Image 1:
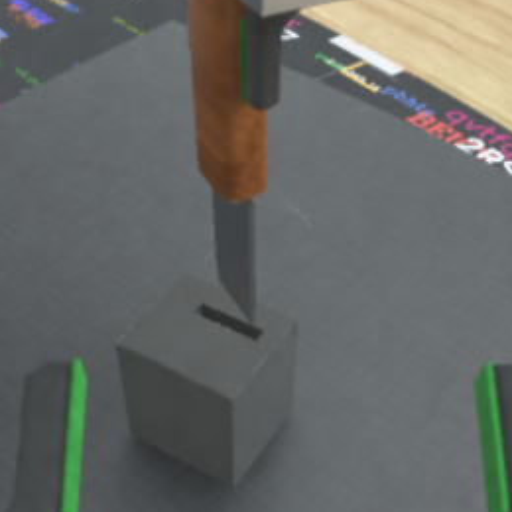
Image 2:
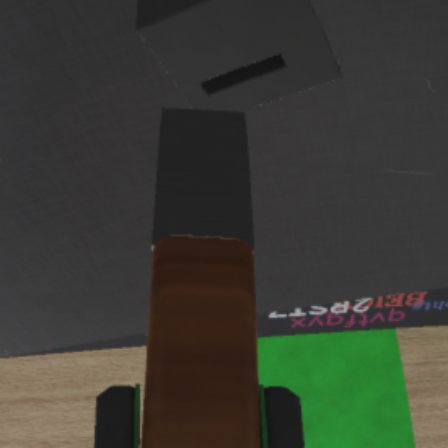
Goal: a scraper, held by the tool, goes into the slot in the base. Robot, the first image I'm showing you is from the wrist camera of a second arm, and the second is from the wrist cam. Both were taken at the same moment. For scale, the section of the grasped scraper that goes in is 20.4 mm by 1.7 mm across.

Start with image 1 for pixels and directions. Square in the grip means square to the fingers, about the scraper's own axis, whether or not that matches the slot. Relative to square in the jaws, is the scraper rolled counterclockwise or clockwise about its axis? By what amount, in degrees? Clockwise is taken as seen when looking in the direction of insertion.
0°
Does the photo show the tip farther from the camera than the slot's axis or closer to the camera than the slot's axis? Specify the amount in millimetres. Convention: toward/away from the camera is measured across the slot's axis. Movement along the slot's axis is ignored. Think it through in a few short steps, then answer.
Image 1: tip at [236, 302], slot at [227, 320]
Image 2: tip at [203, 111], slot at [243, 75]
Let g be the gap along the axis, d the offset away from image 1's camera, and s the offset to the right in image 1
s ≈ 2.5 mm
In image 1 it looks 5.4 mm out along the axis: 0.7 g + 0.72 d = 5.4
In image 2 it looks -10.9 mm across the axis (right is positive): 0.77 d - 0.64 s = -10.9
Solving: g = 20.1 mm, d = -12.1 mm
Answer: closer, 12.1 mm
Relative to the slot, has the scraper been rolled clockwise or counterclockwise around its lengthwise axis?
clockwise
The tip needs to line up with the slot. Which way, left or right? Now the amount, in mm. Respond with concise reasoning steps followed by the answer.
Tip at [236, 302], slot at [227, 320]
Gap along the axis ≈ 20.1 mm
Pushed straight in, it lands at [236, 349]
Its miss has a component of 8.2 px right
Scale that way ≈ 3.24 px/mm
Offset = 8.2 / 3.24 = 2.5 mm
Answer: left, 2.5 mm
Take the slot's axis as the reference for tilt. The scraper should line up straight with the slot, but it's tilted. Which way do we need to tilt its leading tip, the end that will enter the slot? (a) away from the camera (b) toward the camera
b
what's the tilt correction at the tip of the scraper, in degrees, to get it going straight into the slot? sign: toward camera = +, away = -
+3°
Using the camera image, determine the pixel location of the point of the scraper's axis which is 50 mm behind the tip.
[231, 166]
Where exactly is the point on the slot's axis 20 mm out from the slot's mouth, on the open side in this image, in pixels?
[227, 274]
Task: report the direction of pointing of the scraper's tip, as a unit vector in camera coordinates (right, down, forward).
[0.02, 0.61, 0.79]
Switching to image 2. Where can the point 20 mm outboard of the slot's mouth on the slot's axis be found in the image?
[250, 122]
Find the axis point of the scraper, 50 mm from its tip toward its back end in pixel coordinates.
[202, 269]
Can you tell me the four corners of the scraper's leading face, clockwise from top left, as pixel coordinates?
[162, 107], [244, 112], [244, 115], [162, 110]
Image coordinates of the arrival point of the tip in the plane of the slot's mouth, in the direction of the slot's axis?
[200, 63]
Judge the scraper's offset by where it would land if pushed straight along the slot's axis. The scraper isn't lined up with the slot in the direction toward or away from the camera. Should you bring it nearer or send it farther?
Farther
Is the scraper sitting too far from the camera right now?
No
